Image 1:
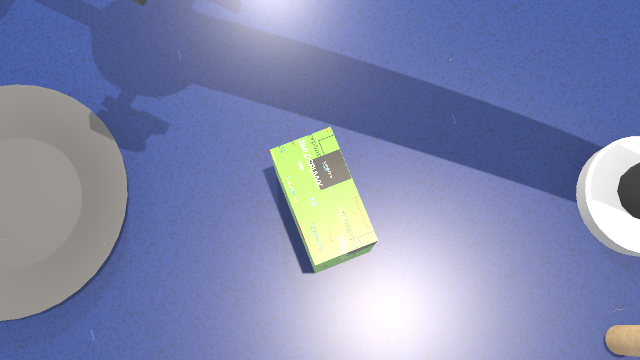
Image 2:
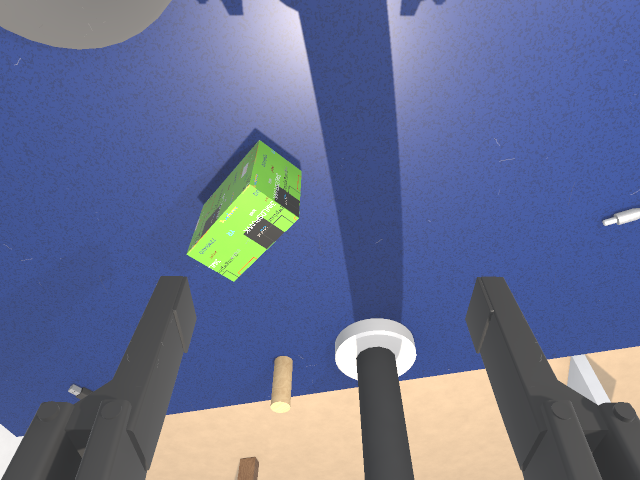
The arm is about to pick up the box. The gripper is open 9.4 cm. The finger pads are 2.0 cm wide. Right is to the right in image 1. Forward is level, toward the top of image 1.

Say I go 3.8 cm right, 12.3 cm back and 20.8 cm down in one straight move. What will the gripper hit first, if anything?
The box
